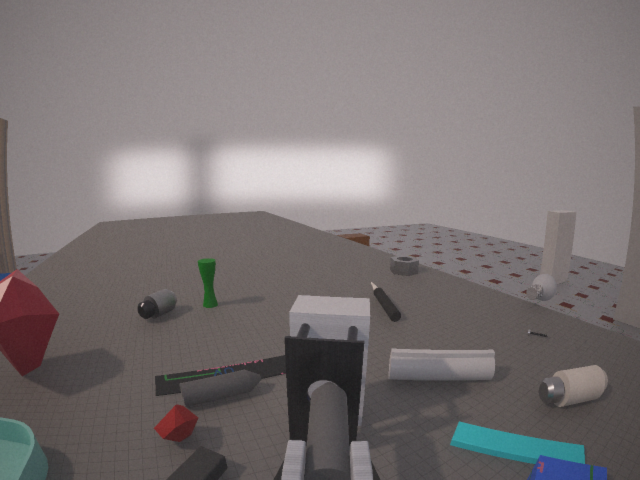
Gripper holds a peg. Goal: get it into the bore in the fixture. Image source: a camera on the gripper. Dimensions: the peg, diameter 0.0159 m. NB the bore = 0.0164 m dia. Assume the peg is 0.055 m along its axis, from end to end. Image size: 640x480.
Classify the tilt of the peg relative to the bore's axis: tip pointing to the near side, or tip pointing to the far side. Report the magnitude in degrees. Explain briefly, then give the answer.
If it were straight, the peg would be seen about 36° from end-on
It's seen about 39° from end-on
Its back end leans 39 - 36 = 3° to the far side, so its tip points to the near side
Answer: 3° to the near side

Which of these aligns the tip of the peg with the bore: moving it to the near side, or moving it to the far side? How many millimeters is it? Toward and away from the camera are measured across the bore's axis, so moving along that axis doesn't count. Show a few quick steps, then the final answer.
Tip at [329, 385], bore at [324, 394]
Gap along the axis ≈ 0.4 mm
Pushed straight in, it lands at [329, 384]
Its miss has a component of 10.9 px to the near side
Scale that way ≈ 1.64 px/mm
Offset = 10.9 / 1.64 = 6.6 mm
Answer: 6.6 mm to the far side

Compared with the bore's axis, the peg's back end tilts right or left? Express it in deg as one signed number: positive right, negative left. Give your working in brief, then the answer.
Tip at [329, 385]
50 mm back along its center line: [327, 470]
If it were straight, that would be at [313, 464]
The difference has a component of 14.8 px right
At about 2.9 px/mm, that's 14.8 / 2.9 = 5.1 mm
Its back end leans asin(5.1 / 50) = 6° that way, so its tip points left
Answer: 6
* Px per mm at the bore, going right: 2.1
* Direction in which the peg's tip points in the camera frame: [0.03, -0.25, 0.97]
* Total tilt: 6°
